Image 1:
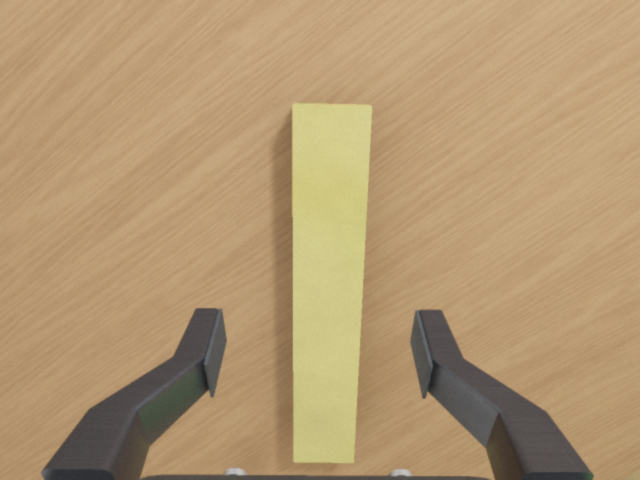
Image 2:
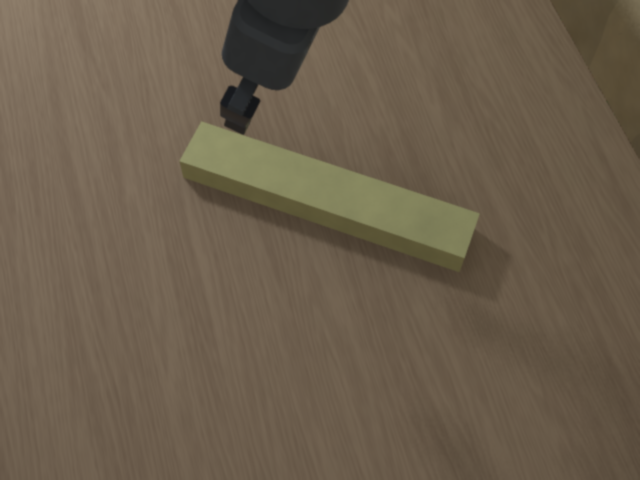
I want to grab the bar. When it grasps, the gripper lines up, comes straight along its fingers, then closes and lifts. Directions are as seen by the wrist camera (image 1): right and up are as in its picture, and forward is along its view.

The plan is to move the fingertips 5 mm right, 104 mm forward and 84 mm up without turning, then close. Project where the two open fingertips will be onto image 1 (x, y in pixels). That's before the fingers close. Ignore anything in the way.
[271, 143] and [383, 144]

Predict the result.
It's held firmly, and lifts cleanly.

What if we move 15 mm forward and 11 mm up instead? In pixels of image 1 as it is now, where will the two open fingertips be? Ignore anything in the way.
[233, 287] and [404, 288]

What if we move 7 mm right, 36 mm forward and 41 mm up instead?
[260, 210] and [412, 211]

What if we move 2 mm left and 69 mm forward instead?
[250, 298] and [379, 299]
